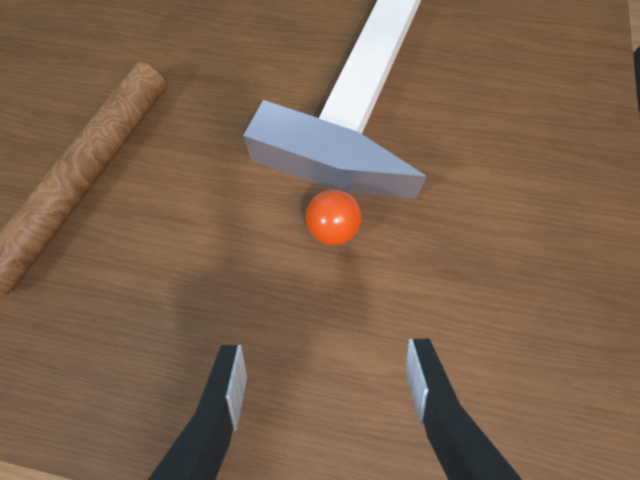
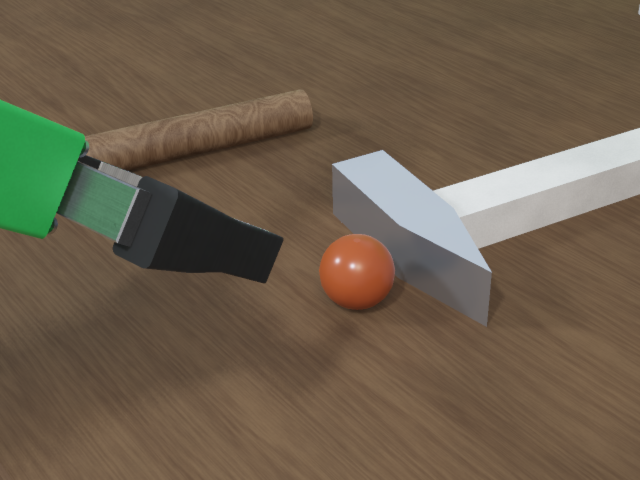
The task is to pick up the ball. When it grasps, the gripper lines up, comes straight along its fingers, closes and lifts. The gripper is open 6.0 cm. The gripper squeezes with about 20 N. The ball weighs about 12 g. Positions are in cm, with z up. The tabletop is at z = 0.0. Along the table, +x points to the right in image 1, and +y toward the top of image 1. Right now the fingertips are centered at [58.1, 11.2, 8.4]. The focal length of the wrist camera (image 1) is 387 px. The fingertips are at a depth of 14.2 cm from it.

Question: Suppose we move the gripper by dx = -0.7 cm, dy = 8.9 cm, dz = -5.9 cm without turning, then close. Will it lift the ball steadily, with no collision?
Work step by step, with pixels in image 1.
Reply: Open fingertips: [263, 209] and [364, 205]
Their height above the table: 2.5 cm
Way in: clear.
The fingers overlap it by 1.4 cm from their tips.
Width at the pads: 3.1 cm
Once gripped, the pads press on it about 15° from head-on.
Weight: about 12 g
Center of mass: [333, 217]
The pads can hold that.
Answer: Yes

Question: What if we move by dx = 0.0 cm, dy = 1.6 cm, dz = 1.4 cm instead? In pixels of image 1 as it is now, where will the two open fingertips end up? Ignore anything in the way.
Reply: [239, 310] and [411, 304]

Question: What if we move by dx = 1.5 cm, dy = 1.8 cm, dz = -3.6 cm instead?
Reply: [294, 325] and [422, 321]

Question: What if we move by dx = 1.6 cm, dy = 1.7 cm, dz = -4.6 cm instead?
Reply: [296, 331] and [418, 327]

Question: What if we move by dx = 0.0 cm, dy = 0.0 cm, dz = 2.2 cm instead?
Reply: [230, 357] and [420, 350]

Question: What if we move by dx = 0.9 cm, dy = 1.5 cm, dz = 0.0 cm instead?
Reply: [269, 320] and [426, 314]

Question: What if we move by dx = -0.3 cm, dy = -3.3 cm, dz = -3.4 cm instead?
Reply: [247, 447] and [389, 442]

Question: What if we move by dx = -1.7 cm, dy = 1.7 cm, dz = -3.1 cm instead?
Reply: [223, 327] and [354, 322]

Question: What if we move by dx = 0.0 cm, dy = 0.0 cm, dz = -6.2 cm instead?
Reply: [268, 368] and [383, 364]
